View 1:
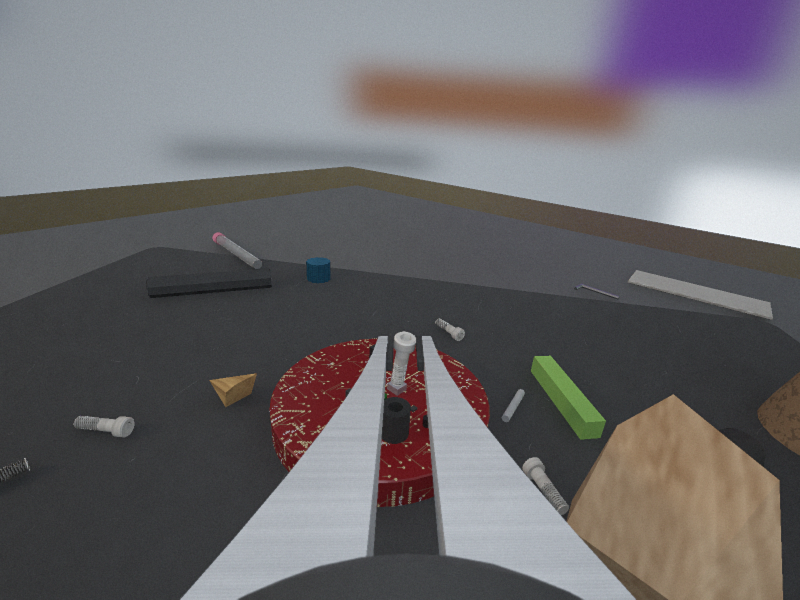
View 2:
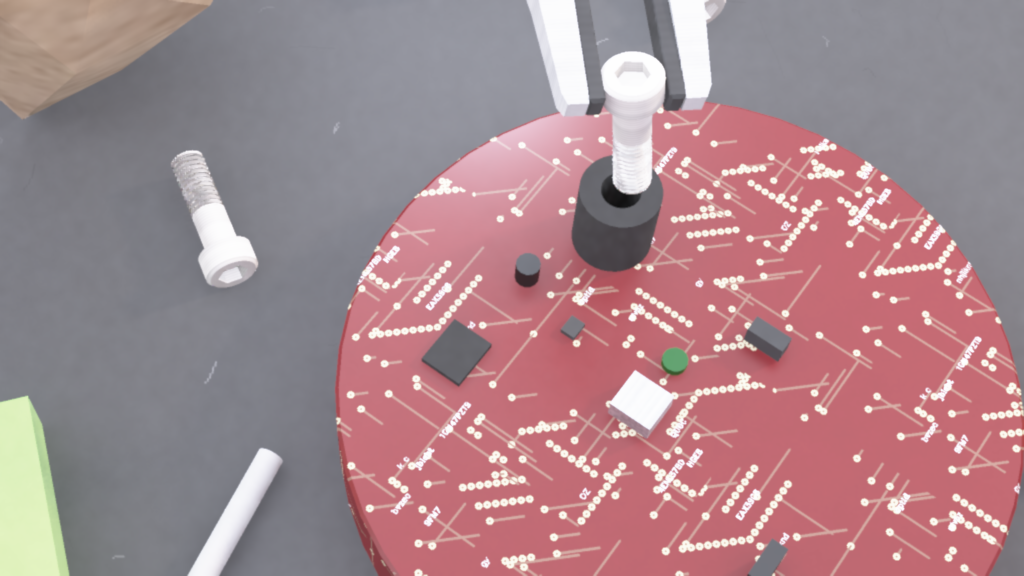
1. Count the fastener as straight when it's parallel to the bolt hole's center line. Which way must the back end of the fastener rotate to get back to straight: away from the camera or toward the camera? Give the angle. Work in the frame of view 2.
Toward the camera, 5°
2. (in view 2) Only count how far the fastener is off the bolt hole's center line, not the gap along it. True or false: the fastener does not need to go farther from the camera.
False
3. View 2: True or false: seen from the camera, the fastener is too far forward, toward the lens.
True
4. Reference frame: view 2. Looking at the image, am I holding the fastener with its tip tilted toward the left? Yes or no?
No
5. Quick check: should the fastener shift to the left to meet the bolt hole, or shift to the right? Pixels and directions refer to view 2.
It should shift to the left.
